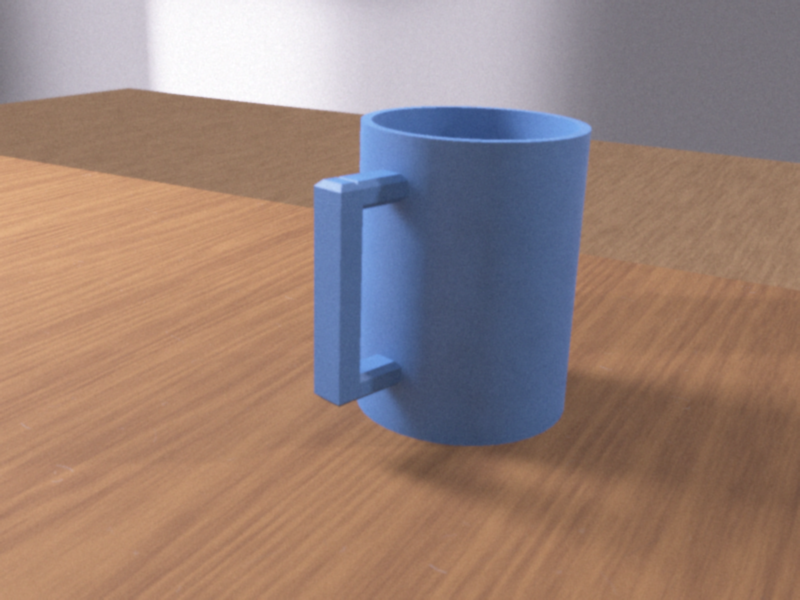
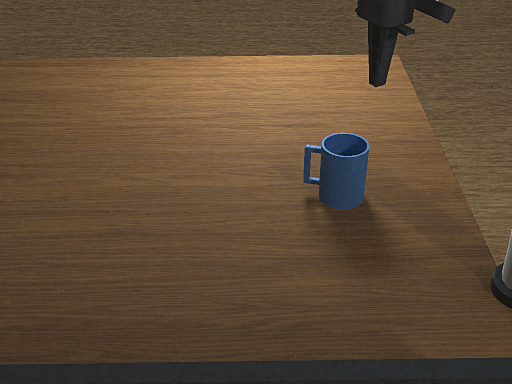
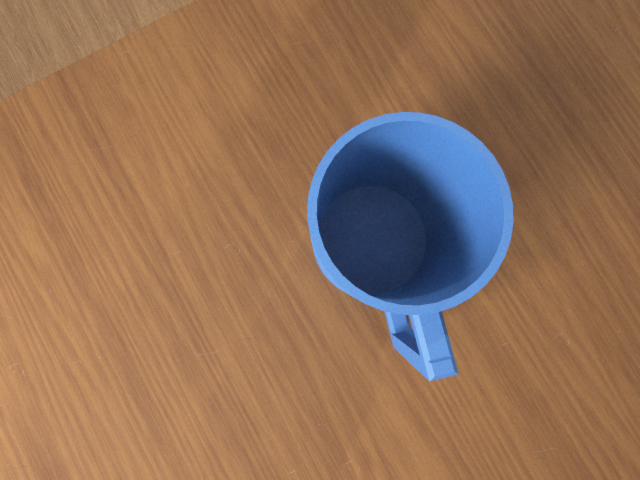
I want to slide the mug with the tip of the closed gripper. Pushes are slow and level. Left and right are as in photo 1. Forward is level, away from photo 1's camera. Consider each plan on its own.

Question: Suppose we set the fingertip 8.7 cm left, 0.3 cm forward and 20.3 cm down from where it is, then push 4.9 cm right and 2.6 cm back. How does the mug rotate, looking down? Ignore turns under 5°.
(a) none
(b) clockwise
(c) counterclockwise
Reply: b

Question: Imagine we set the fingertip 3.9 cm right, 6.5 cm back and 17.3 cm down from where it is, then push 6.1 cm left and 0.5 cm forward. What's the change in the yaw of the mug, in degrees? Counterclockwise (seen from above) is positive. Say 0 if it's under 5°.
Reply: -27

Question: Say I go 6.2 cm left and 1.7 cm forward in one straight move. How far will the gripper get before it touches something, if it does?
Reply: All the way
